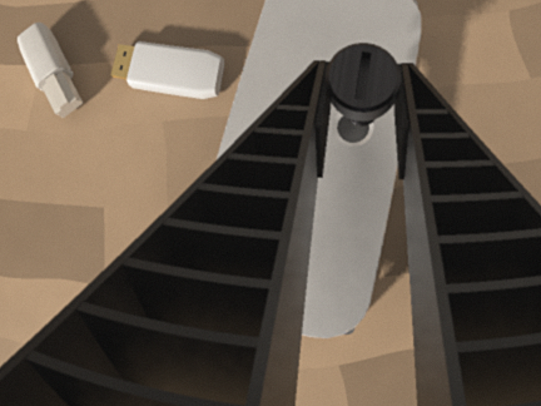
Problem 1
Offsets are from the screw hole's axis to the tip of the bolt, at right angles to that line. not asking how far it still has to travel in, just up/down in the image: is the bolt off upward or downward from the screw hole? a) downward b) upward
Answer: b

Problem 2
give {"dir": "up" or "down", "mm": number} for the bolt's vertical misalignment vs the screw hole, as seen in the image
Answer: {"dir": "up", "mm": 1.4}

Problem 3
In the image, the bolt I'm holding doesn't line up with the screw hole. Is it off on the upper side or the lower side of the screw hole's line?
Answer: upper

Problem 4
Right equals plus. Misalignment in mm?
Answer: 3.2 mm
